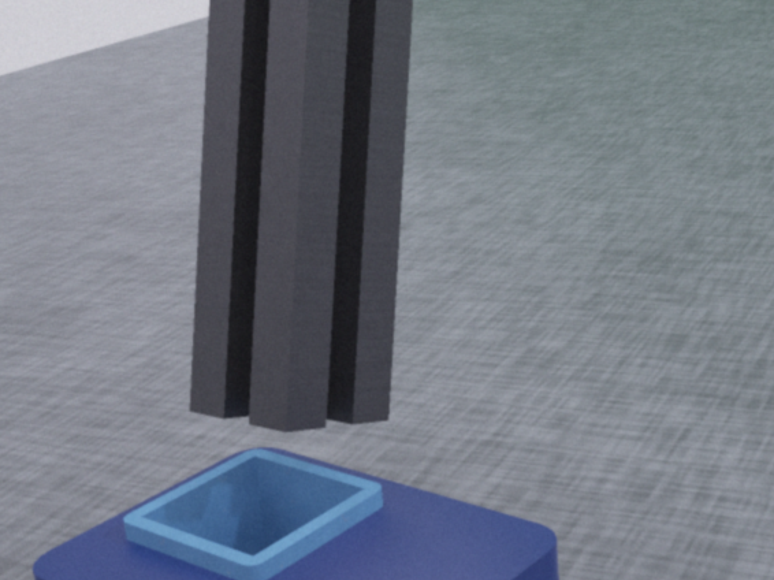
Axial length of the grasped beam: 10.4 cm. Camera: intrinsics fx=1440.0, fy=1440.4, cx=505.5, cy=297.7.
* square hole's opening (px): (253, 502)
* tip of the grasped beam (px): (289, 416)
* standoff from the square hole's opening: 8.4 mm
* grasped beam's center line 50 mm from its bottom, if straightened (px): (248, 68)
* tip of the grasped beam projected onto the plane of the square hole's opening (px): (296, 469)
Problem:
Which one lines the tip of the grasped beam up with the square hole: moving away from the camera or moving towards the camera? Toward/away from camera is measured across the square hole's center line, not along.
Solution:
towards
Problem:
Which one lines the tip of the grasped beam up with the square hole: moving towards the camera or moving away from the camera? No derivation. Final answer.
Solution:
towards
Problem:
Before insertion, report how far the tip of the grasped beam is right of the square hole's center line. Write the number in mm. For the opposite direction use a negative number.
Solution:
6.4
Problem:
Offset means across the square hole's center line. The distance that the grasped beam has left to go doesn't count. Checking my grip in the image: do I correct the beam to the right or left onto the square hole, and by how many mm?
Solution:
Left, 6.4 mm
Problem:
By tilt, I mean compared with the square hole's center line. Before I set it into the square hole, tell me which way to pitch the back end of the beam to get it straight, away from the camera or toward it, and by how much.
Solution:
Toward the camera by 14°
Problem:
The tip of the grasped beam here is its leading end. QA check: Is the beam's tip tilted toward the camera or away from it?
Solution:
The tip is tilted 14° toward the camera.
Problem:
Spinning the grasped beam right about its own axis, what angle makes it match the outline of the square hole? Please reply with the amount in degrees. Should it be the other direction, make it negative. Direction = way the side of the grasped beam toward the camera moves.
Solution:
3
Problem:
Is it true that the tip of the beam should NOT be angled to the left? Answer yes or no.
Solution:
yes
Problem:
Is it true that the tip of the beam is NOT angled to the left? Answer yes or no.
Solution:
no
